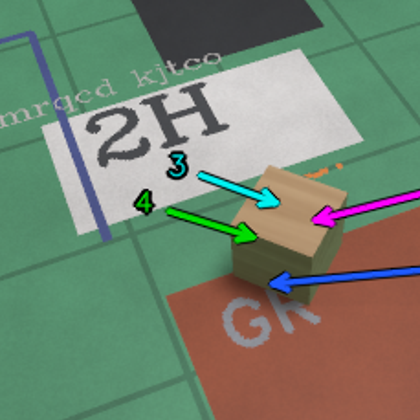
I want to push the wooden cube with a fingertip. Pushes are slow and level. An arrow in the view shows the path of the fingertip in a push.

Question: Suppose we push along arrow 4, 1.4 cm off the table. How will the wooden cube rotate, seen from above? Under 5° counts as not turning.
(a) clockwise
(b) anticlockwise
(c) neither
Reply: b
